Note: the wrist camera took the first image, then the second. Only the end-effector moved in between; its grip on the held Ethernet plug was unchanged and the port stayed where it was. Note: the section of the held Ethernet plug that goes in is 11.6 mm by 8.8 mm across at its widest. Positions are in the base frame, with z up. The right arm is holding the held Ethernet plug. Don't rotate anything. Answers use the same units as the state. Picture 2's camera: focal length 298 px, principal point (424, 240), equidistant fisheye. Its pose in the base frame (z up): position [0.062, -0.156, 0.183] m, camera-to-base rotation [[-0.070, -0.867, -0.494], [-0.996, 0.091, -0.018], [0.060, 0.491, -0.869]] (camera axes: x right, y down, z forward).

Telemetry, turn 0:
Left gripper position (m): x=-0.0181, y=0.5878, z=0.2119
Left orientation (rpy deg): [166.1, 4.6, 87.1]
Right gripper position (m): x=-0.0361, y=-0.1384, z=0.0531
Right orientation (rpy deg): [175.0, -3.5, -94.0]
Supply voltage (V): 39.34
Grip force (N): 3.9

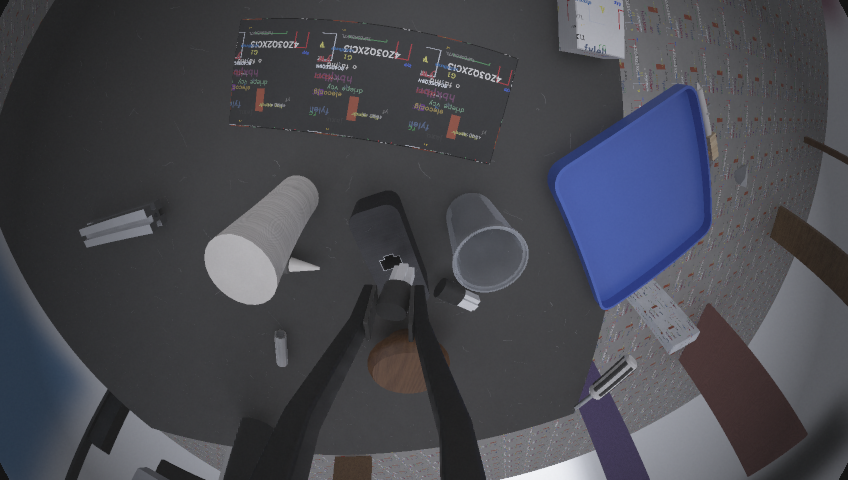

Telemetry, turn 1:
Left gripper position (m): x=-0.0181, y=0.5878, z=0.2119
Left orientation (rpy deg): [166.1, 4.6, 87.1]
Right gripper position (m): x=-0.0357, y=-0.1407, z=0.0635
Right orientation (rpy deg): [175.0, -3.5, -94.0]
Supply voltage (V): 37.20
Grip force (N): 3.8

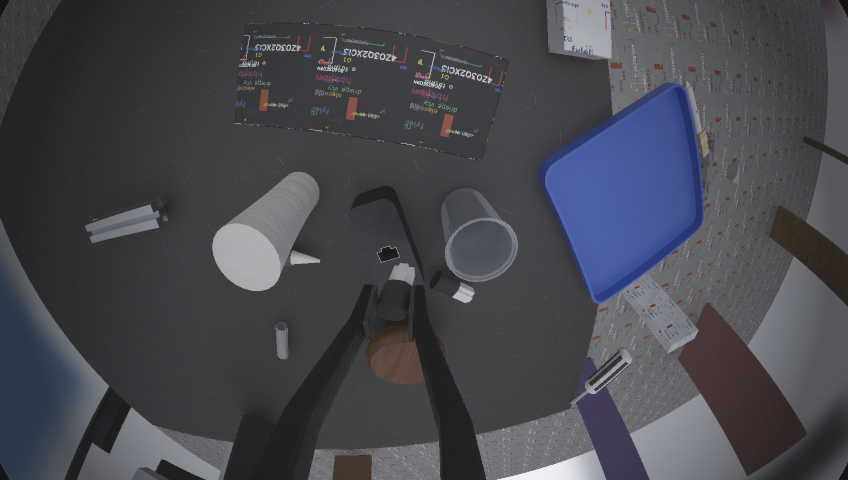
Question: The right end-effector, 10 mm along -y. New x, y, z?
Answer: x=-0.0357, y=-0.1507, z=0.0635
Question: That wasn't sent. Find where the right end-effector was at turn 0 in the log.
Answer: x=-0.0361, y=-0.1384, z=0.0531
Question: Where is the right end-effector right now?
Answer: x=-0.0357, y=-0.1407, z=0.0635
